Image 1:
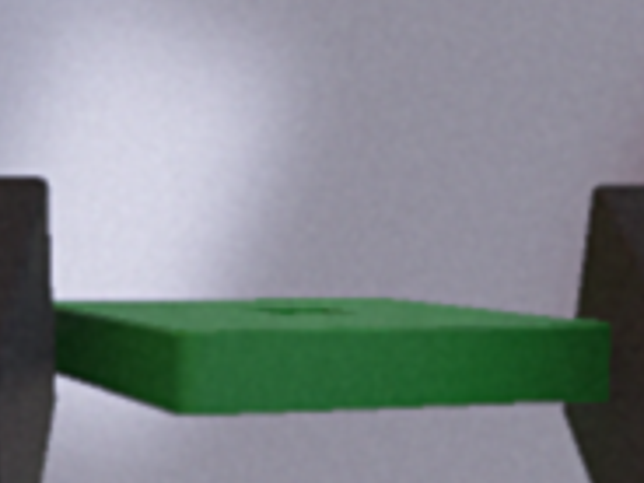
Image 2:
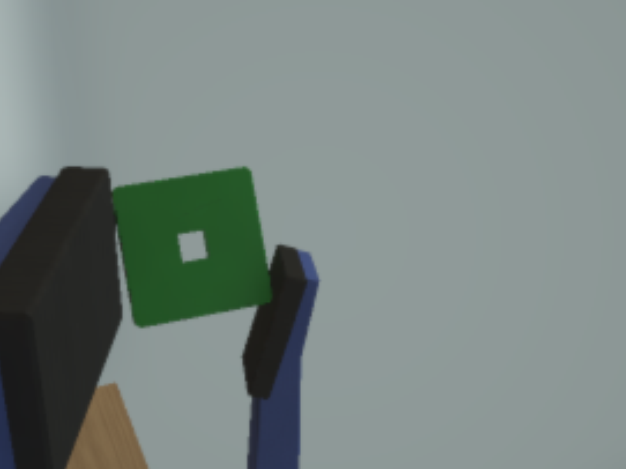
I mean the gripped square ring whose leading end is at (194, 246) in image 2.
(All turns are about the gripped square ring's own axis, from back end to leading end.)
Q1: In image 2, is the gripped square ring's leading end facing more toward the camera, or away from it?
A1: Toward
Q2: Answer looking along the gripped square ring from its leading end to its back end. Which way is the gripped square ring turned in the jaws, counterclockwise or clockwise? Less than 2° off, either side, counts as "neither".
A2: Counterclockwise
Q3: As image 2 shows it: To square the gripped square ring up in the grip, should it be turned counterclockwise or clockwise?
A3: Clockwise
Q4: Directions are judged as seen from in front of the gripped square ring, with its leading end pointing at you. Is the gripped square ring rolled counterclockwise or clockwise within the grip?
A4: Counterclockwise
